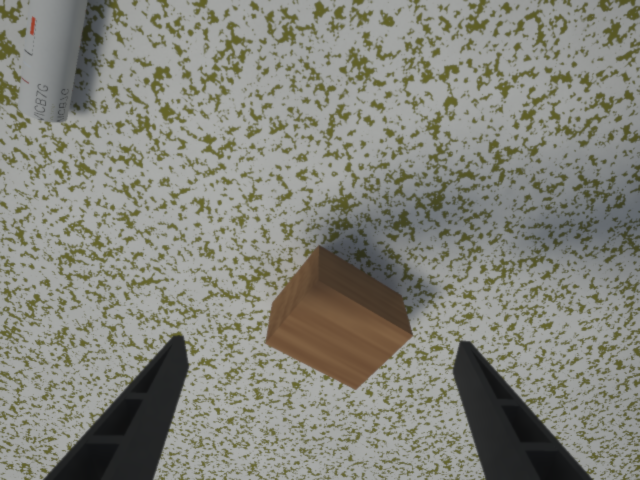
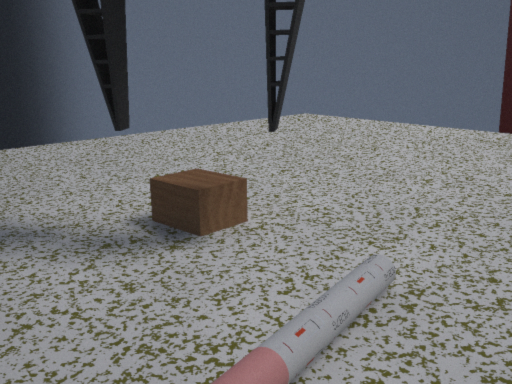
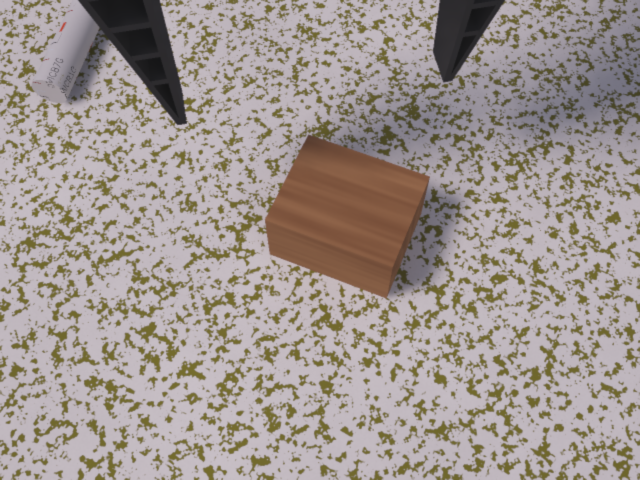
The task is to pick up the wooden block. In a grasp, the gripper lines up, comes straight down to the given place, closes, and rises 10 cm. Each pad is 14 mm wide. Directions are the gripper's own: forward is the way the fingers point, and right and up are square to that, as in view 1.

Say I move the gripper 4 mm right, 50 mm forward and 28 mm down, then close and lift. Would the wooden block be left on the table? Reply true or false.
false

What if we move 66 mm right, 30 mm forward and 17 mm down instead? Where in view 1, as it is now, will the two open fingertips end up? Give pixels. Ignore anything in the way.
(369, 332) and (583, 336)

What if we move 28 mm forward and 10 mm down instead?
(209, 320) and (431, 324)

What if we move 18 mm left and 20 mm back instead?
(105, 399) and (414, 405)

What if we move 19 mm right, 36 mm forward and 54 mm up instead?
(248, 163) and (507, 169)

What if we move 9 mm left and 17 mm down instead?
(167, 387) and (422, 391)

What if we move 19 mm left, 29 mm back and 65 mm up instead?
(10, 208) and (461, 218)
